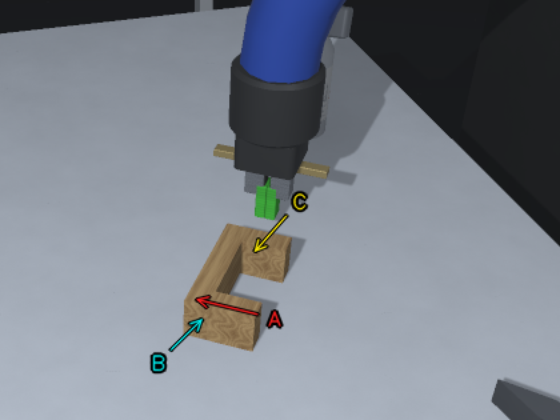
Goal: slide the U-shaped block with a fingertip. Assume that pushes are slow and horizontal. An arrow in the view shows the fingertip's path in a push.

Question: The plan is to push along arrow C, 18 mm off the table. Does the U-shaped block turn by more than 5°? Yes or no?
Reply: No
